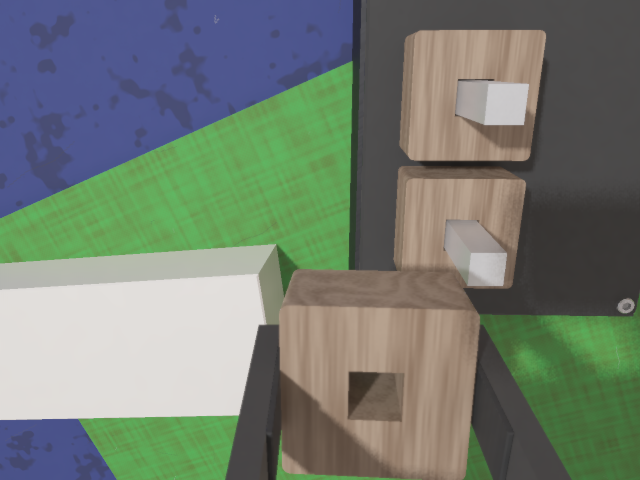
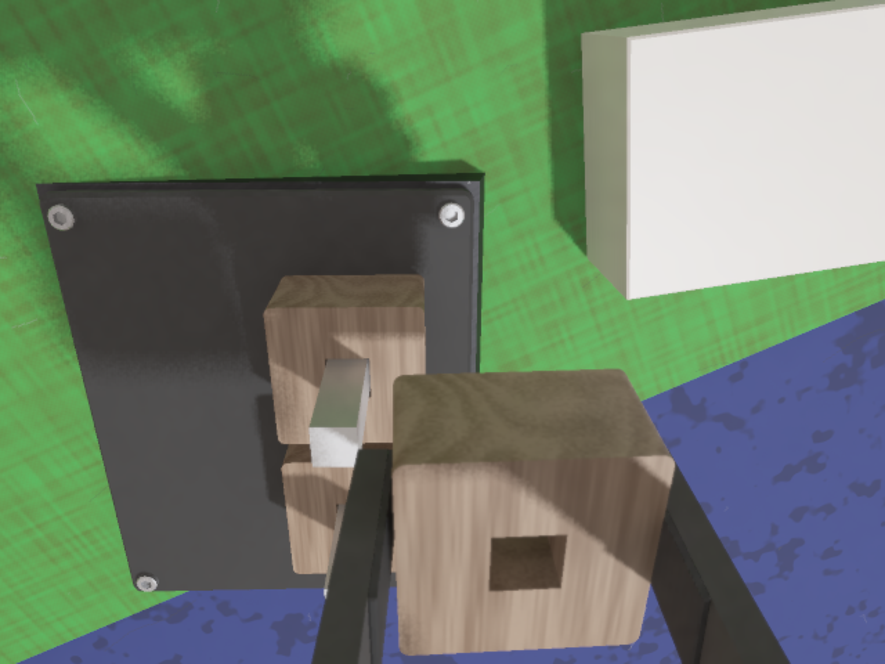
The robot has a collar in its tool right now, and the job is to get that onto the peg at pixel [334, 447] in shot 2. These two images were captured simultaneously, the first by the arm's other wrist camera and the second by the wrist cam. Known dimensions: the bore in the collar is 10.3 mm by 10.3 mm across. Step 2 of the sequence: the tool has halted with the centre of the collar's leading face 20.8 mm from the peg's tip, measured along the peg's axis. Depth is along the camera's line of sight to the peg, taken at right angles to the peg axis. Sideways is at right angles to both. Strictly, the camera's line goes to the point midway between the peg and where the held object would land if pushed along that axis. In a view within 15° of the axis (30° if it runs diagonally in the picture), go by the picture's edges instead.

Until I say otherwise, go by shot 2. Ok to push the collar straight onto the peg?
No. Tilt the collar's back end 2.1 degrees to the left and 3.8 degrees nearer to the camera, pivoting on its leading end. Shift the collar 30.6 mm to the left and 11.5 mm further from the camera. Then guide it straight on.

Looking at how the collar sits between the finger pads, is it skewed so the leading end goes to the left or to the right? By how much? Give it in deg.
3.5 degrees left

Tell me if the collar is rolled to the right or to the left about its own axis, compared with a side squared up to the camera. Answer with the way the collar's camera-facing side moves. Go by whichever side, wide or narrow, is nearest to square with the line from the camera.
right

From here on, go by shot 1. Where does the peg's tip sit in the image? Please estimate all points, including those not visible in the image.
(487, 269)

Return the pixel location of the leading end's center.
(371, 344)

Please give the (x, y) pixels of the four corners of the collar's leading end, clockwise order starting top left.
(292, 268), (456, 272), (445, 416), (294, 410)

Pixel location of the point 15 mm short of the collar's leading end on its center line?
(374, 379)

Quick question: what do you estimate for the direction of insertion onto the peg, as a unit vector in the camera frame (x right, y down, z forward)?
[0.03, -0.32, 0.95]

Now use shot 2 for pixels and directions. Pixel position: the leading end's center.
(505, 463)

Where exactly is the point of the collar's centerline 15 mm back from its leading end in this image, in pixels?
(520, 530)

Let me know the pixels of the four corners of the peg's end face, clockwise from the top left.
(308, 427), (356, 427), (358, 466), (312, 467)

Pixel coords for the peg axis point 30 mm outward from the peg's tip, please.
(311, 556)

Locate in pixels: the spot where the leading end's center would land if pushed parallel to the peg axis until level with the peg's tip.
(493, 399)

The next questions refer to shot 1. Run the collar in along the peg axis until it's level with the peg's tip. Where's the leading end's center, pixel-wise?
(365, 304)

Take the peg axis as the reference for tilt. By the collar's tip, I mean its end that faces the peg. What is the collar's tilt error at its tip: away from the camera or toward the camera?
The tip is off by 4.3° away from the camera.

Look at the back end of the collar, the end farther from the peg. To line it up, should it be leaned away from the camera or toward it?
Away
